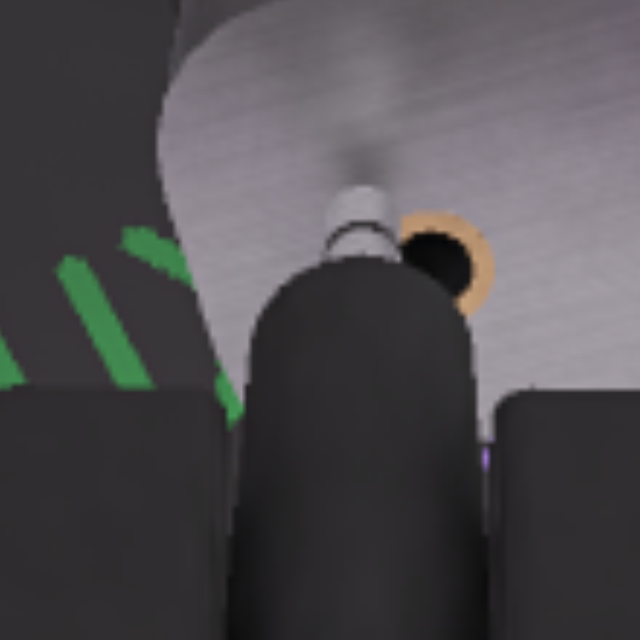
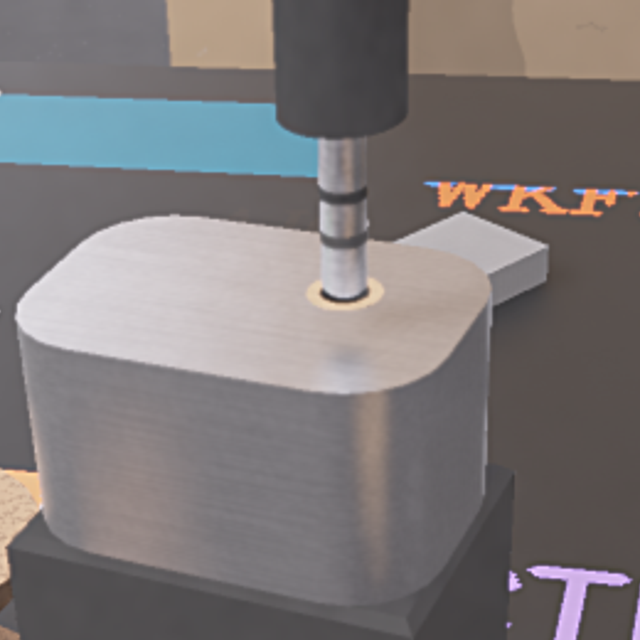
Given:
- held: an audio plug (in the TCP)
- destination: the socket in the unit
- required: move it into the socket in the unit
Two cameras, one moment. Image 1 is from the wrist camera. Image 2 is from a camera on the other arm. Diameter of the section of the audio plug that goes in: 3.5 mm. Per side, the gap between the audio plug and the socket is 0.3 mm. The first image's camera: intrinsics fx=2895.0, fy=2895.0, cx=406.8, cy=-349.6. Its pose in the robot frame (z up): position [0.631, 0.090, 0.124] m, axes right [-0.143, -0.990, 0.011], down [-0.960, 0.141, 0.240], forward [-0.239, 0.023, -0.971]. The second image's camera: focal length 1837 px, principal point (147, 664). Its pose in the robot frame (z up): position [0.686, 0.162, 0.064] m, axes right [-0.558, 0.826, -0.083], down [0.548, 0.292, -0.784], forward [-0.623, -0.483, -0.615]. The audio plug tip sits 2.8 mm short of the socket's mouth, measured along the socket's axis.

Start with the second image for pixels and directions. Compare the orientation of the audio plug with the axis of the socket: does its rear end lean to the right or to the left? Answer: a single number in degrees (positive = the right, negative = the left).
0
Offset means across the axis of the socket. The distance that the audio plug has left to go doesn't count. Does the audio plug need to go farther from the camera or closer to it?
Farther from the camera, by 5.2 mm.
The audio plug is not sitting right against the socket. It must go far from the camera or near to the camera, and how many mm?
Far from the camera, by 5.2 mm.
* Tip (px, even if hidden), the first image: (363, 216)
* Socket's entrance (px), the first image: (430, 269)
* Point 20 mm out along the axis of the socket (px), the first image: (440, 486)
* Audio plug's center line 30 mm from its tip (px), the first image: (358, 567)
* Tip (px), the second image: (344, 290)
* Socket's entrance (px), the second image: (344, 292)
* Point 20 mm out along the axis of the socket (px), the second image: (340, 43)
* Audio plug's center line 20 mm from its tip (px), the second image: (340, 30)
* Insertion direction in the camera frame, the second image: [0.08, 0.78, 0.62]
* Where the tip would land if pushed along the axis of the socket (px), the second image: (345, 323)
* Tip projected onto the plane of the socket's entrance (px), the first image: (363, 190)
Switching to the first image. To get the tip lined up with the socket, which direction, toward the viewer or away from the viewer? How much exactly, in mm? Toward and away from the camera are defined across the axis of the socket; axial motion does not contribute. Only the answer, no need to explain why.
Away, 4.2 mm
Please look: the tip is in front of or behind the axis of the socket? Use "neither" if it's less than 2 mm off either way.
In front
